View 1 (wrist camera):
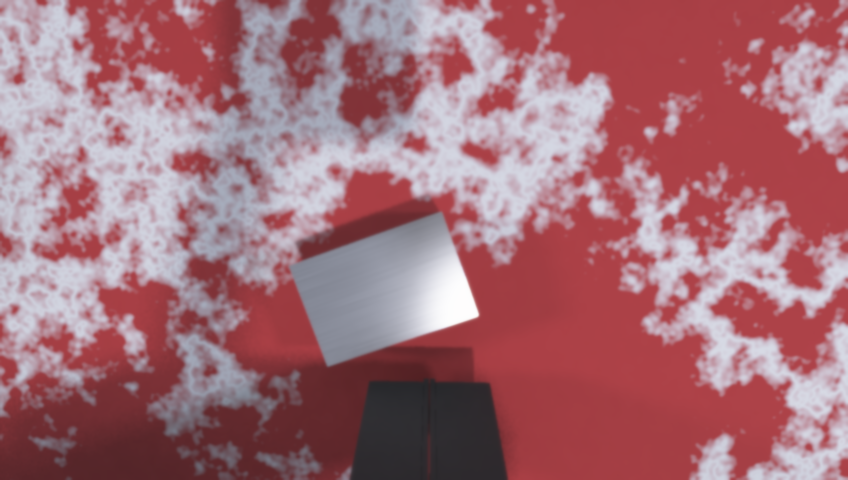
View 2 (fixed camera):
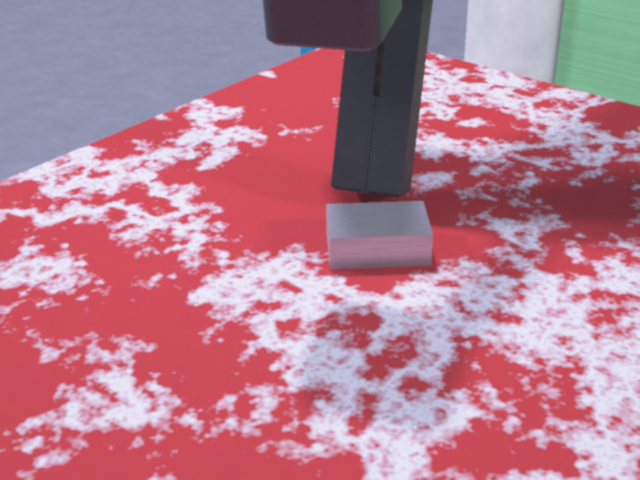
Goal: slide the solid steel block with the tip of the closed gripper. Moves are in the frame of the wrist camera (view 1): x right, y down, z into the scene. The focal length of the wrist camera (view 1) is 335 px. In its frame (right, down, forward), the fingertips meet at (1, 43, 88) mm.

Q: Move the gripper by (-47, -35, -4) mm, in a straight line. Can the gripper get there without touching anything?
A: No
